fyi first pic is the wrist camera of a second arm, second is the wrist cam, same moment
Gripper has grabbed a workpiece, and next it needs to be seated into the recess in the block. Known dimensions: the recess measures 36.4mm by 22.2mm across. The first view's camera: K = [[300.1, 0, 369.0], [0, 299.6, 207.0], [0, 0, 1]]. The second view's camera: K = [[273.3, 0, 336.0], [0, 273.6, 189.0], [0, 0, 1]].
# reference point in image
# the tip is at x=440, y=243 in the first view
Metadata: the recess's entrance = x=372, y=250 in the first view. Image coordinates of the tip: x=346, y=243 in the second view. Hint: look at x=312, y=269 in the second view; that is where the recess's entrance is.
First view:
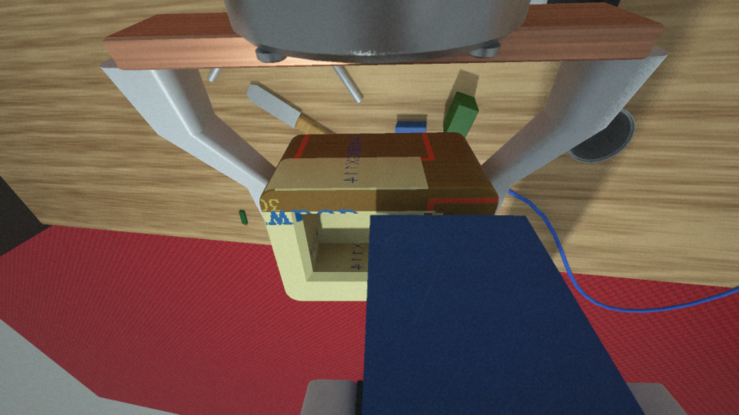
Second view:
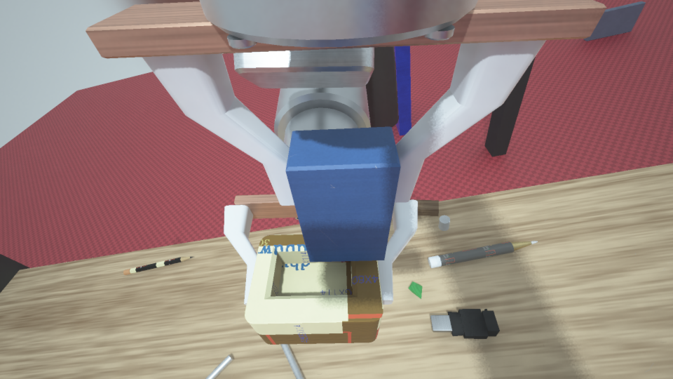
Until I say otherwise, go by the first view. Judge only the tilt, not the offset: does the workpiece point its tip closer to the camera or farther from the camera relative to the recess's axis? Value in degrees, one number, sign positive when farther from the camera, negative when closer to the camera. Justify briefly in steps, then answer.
Tip at x=440, y=243
30 mm back along its center line: x=471, y=380
If it were straight, that would be at x=474, y=378
The difference has a component of 2.1 px farther from the camera
At about 3.0 px/mm, that's 2.1 / 3.0 = 0.7 mm
Its back end leans asin(0.7 / 30) = 1° that way, so its tip points closer to the camera
Answer: -1
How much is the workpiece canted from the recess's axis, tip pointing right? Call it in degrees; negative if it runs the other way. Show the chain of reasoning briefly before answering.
Tip at x=440, y=243
30 mm back along its center line: x=471, y=380
If it were straight, that would be at x=474, y=378
The difference has a component of 2.8 px left
At about 6.63 px/mm, that's 2.8 / 6.63 = 0.4 mm
Its back end leans asin(0.4 / 30) = 1° that way, so its tip points right
Answer: 1
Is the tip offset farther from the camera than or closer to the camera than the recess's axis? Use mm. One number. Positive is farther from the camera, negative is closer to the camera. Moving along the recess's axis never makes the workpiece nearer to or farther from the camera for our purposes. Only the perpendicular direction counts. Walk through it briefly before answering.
The first view: tip at x=440, y=243, recess at x=372, y=250
The second view: tip at x=346, y=243, recess at x=312, y=269
Let g be the gap along the axis, d the offset away from the first view's camera, and s the offset to the right in the first view
s ≈ 17.2 mm
In the first view it looks -1.7 mm out along the axis: 0.7 g + 0.7 d - 0.11 s = -1.7
In the second view it looks 7.5 mm out along the axis: 0.46 g - 0.88 d - 0.12 s = 7.5
Solving: g = 7.3 mm, d = -7.0 mm
Answer: -7.0
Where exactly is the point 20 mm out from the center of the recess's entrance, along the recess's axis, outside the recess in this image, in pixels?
x=371, y=314
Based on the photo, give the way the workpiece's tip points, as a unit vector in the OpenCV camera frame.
[0.03, -0.61, 0.79]
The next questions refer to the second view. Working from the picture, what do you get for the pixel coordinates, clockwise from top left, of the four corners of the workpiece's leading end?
x=314, y=229, x=378, y=227, x=382, y=259, x=312, y=261
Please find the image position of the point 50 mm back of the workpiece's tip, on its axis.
x=342, y=165
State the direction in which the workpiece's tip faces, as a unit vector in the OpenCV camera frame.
[0.05, 0.66, 0.75]
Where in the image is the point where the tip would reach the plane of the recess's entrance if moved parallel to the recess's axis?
x=346, y=251
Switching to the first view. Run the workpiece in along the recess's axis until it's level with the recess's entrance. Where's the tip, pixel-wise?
x=435, y=223
